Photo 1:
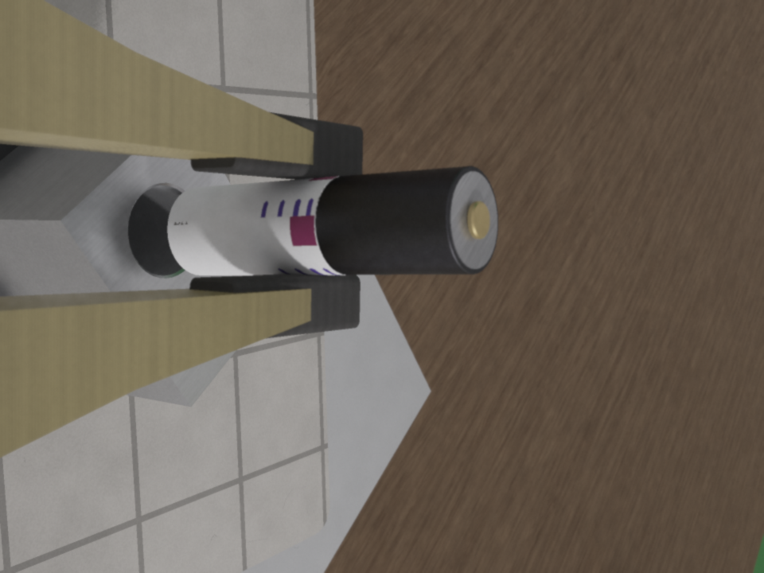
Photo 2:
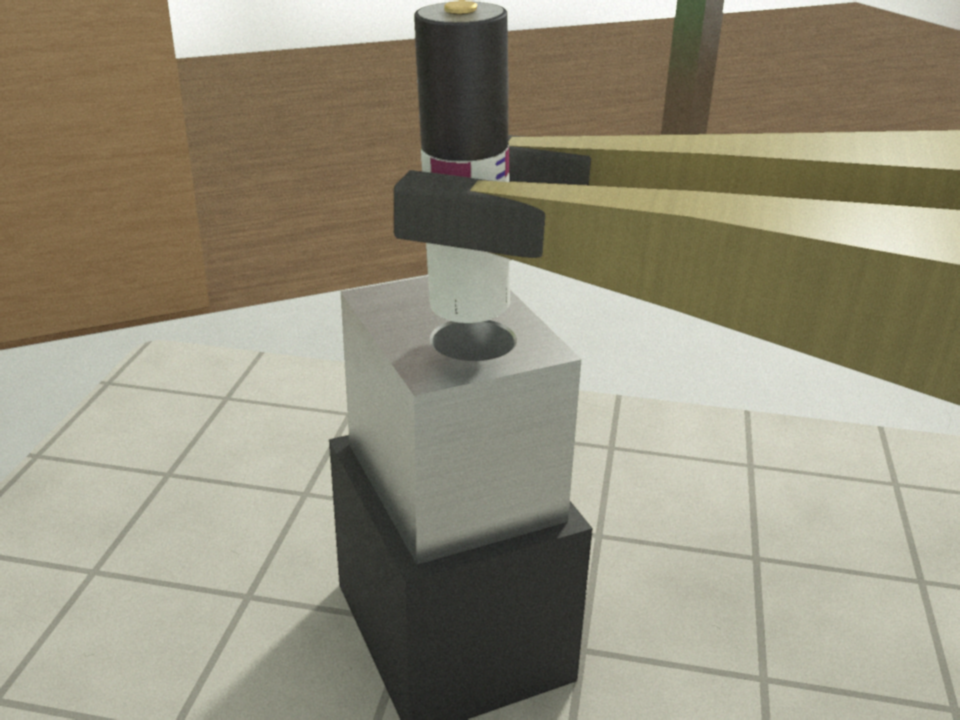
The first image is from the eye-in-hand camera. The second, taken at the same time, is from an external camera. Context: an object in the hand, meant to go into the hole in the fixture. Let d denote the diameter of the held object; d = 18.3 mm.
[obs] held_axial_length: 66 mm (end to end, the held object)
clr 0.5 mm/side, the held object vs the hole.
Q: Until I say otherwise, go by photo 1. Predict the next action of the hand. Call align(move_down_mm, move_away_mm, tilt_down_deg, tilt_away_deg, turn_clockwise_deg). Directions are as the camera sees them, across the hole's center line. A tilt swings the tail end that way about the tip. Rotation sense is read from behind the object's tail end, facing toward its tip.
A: align(0.0, -1.0, 3, -2, 0)
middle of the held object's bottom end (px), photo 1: (199, 231)
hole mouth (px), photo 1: (166, 230)
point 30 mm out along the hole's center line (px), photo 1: (270, 233)
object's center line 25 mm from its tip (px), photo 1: (292, 227)
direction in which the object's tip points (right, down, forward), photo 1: [-0.83, 0.00, 0.56]
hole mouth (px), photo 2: (473, 338)
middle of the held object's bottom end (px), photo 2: (470, 303)
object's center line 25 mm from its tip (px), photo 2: (466, 202)
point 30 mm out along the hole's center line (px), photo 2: (475, 219)
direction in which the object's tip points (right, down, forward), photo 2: [0.02, 0.84, 0.55]
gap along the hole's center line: 9.1 mm
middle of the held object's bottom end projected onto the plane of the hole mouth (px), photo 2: (469, 338)
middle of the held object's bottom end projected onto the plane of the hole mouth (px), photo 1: (169, 230)
